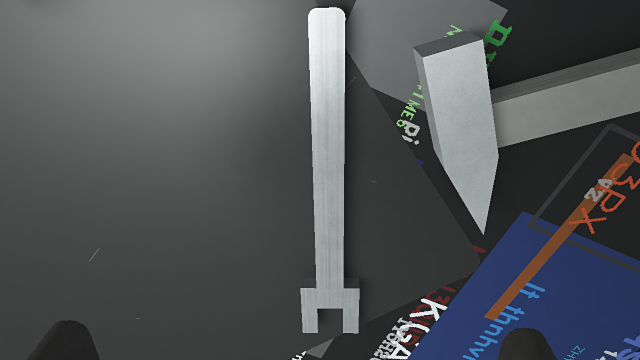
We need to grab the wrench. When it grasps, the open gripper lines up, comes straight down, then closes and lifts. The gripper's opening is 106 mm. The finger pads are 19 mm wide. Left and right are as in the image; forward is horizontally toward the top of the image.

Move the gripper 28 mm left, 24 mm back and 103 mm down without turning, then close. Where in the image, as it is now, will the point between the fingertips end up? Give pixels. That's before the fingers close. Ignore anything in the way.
[257, 215]

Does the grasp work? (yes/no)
yes
